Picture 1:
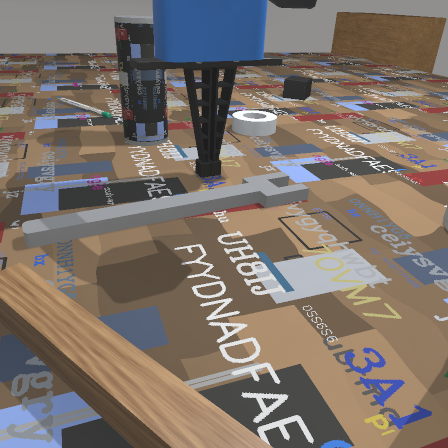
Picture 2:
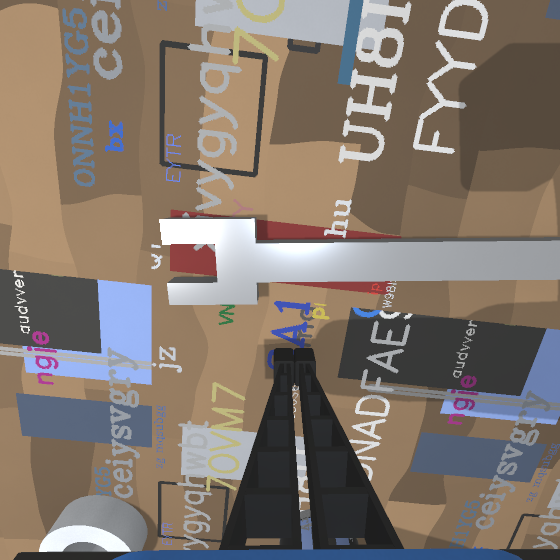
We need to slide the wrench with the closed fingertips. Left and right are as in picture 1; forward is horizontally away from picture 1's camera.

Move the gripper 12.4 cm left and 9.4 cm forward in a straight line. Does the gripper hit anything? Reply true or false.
true
